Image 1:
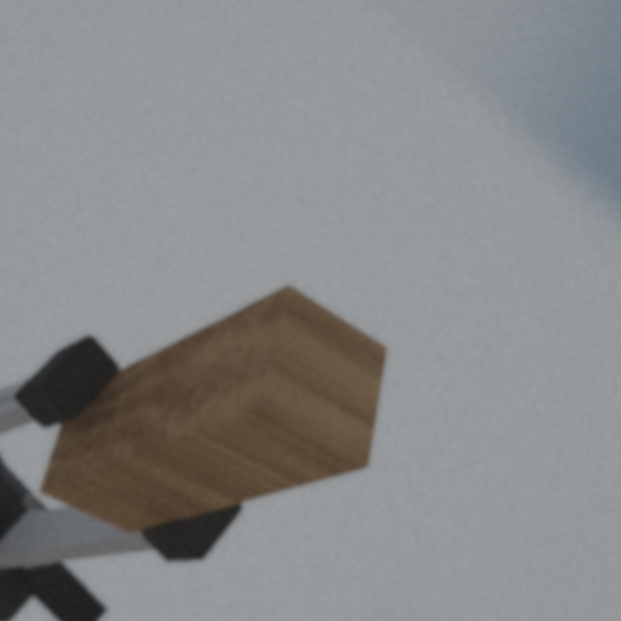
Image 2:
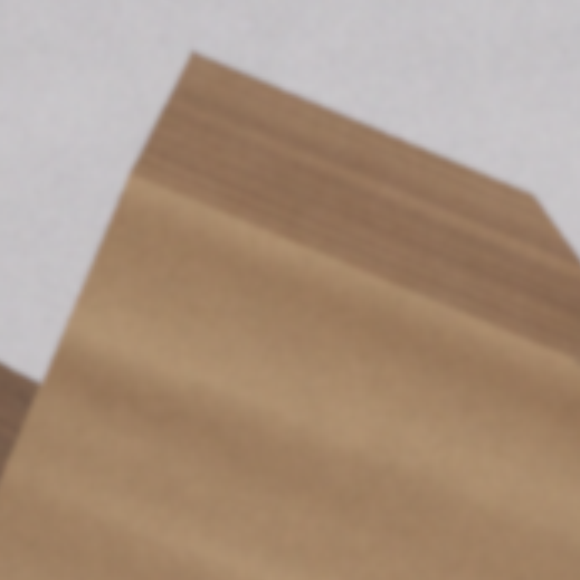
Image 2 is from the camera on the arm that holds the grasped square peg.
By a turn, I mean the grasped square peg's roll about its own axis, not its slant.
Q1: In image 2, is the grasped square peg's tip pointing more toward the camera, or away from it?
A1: away
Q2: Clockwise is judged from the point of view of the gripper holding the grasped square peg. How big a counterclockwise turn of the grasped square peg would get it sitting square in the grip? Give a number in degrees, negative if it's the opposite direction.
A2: 23
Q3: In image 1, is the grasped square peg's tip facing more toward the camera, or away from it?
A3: toward
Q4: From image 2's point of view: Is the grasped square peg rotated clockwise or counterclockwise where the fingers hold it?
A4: clockwise
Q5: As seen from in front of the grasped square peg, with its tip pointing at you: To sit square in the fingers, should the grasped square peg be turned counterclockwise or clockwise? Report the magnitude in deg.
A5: 23° clockwise
